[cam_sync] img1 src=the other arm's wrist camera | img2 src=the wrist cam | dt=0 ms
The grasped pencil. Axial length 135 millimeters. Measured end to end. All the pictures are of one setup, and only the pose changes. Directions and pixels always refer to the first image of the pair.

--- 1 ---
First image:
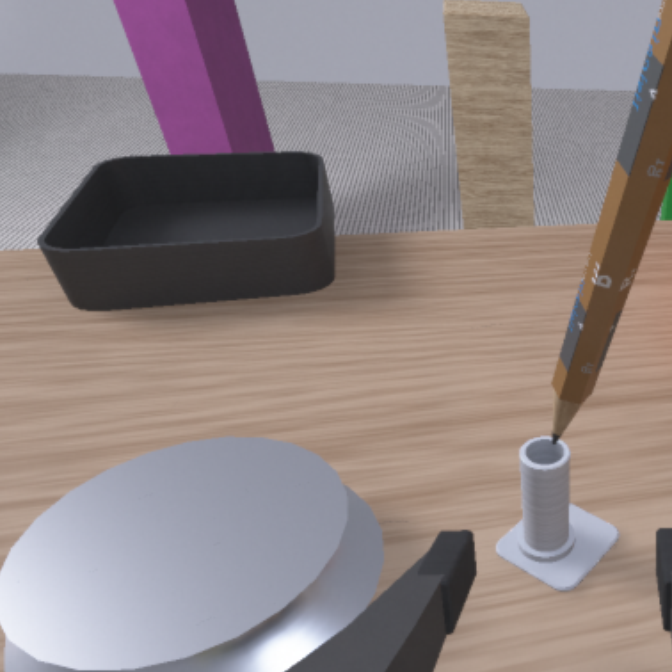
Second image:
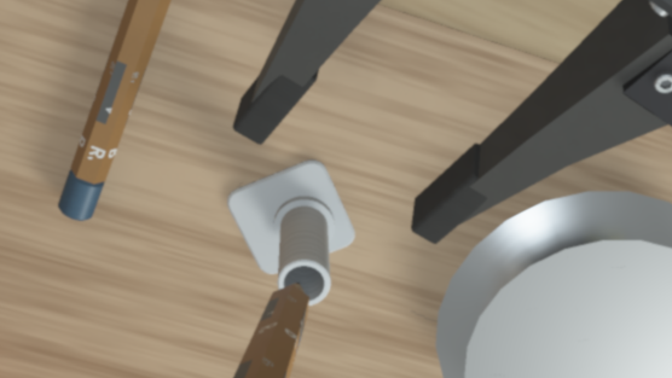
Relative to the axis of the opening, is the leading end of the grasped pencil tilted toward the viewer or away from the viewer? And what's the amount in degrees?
12° away
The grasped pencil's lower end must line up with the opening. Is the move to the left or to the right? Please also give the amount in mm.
2.5 mm left

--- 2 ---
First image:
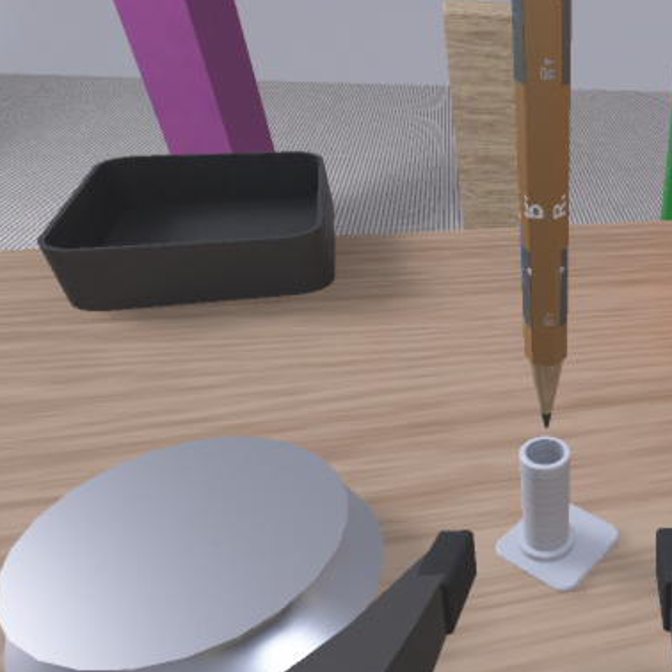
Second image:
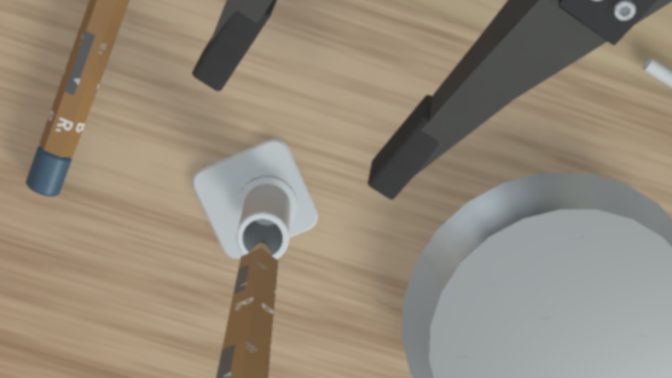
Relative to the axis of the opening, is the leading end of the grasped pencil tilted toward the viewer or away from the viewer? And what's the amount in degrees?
0°
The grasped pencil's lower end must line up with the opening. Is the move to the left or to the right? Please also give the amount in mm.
0.5 mm left

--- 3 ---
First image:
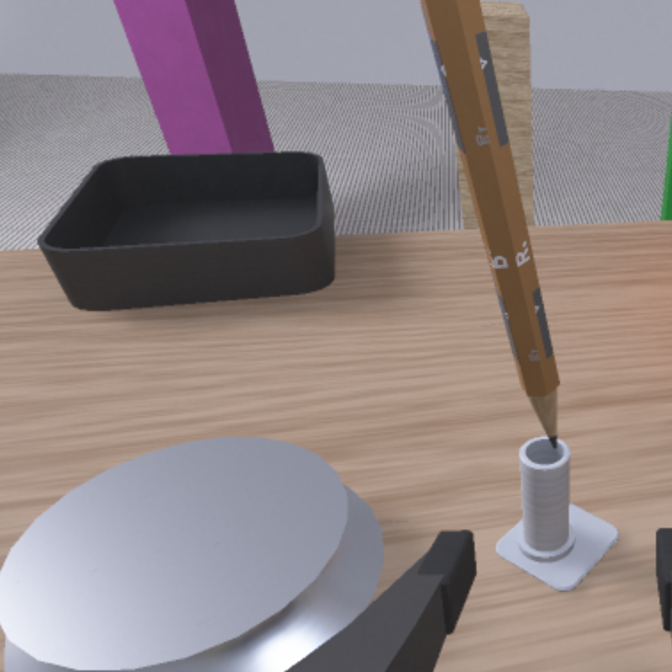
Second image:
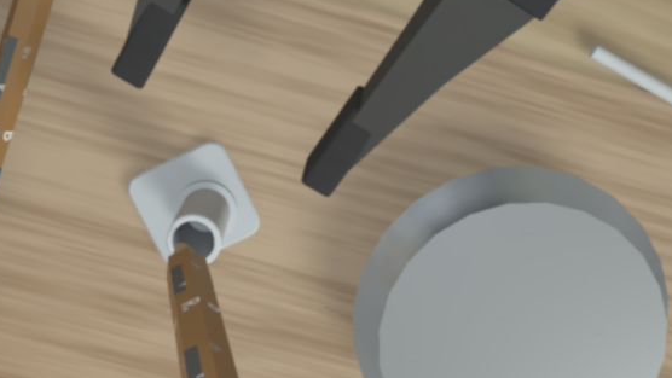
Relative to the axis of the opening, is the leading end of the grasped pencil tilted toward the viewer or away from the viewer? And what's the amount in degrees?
2° away
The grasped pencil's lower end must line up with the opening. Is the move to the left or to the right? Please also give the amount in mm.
3.0 mm left
